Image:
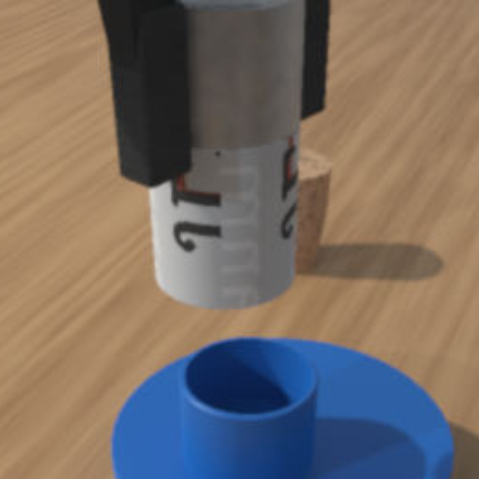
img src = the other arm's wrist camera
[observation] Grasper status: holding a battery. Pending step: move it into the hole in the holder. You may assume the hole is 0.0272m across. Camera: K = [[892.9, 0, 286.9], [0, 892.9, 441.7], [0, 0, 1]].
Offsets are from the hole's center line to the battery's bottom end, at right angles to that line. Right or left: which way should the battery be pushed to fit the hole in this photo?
It should be pushed to the right.
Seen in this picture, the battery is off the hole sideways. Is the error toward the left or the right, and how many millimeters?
Toward the left, 5 mm
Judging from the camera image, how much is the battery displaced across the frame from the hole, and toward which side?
5 mm toward the left
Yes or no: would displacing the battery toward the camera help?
No
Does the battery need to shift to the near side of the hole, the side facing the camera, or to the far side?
far
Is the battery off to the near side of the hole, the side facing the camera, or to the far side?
near
